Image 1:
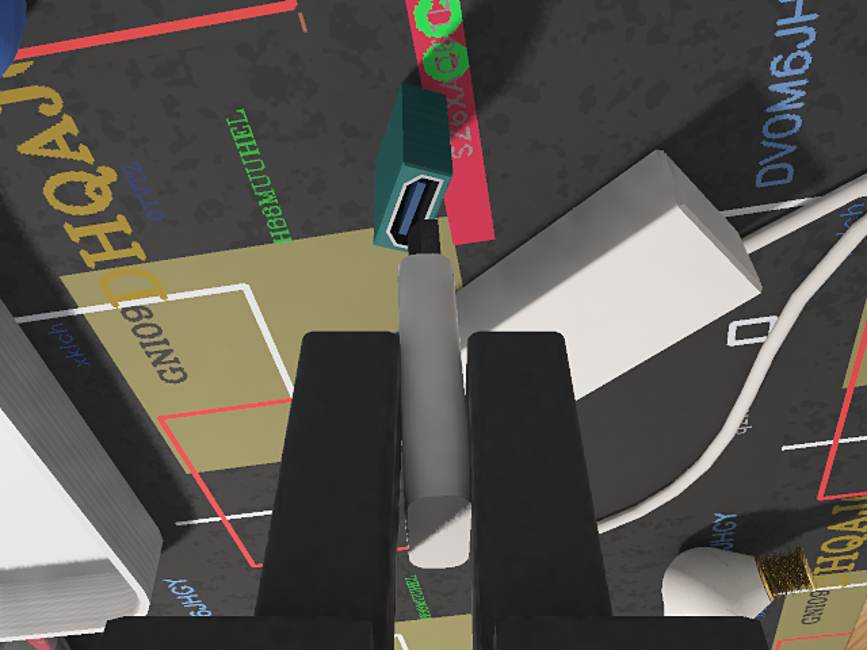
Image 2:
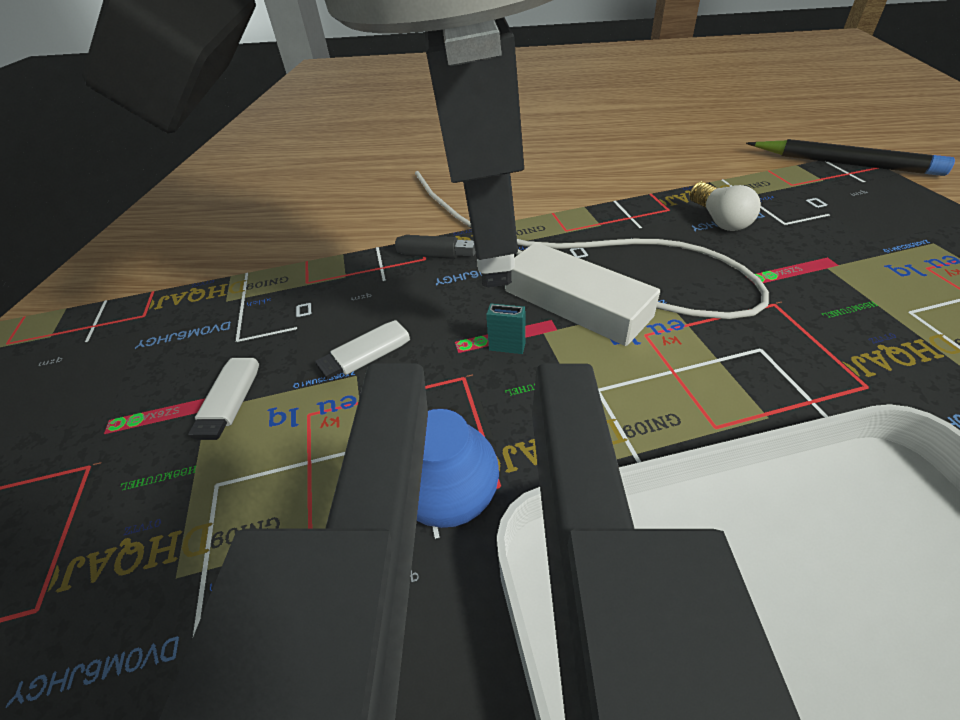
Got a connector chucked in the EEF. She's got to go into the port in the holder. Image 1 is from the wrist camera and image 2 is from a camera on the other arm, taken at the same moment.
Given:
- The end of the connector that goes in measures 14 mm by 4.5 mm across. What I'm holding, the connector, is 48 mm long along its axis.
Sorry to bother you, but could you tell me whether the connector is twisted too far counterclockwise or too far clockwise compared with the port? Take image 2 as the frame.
Counterclockwise

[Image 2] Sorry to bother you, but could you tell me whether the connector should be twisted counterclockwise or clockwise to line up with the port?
Clockwise

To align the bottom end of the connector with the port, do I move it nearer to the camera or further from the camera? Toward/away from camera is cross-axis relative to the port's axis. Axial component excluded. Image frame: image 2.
Nearer

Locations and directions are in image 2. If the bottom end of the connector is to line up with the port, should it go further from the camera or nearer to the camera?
Nearer

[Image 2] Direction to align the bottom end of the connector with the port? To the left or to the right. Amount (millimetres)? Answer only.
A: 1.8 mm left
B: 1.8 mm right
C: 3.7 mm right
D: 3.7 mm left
C

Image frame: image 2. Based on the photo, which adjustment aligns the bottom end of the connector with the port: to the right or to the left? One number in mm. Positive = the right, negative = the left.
3.7
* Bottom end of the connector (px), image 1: (422, 255)
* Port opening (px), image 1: (412, 212)
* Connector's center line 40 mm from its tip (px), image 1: (435, 473)
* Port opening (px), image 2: (505, 309)
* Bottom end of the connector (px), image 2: (497, 283)
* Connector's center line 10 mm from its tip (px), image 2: (496, 266)
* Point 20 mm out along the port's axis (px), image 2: (504, 276)
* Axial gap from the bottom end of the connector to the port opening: 15.2 mm
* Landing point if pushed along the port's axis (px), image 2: (498, 308)
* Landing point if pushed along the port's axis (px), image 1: (420, 194)
